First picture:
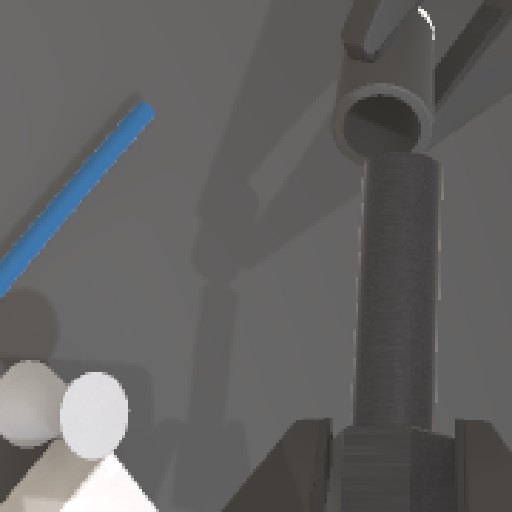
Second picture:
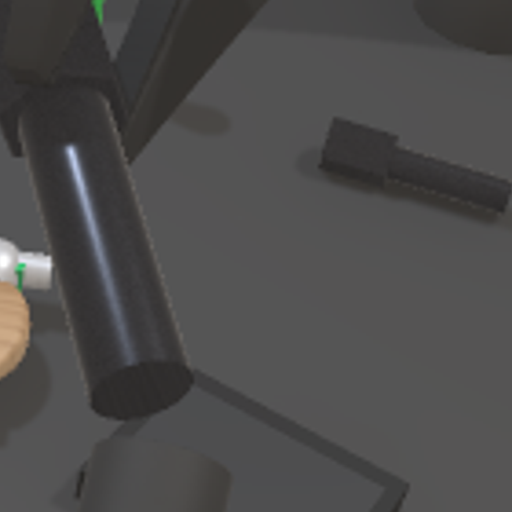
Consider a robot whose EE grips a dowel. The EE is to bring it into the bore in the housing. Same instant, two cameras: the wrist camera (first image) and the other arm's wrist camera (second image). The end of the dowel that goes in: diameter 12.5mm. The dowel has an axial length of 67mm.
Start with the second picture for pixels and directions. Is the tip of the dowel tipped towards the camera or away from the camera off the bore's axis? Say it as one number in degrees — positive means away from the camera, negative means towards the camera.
-15

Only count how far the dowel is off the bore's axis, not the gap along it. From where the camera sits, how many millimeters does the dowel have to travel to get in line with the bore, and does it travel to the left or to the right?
4.4 mm, to the right

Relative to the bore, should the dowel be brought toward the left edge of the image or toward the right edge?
It should be brought toward the right edge.

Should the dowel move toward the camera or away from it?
away

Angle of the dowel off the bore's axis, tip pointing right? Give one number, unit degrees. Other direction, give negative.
+26

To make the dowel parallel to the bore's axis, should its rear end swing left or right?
Right
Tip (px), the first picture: [403, 169]
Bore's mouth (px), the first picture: [381, 128]
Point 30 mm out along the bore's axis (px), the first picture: [371, 243]
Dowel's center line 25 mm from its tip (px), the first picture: [396, 319]
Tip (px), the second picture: [141, 390]
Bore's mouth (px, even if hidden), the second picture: [163, 461]
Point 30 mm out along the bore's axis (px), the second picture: [218, 230]
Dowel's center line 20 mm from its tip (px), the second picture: [102, 255]
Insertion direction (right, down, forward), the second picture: [-0.21, 0.89, -0.41]
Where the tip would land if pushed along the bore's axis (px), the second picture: [127, 447]
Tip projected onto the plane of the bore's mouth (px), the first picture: [404, 144]
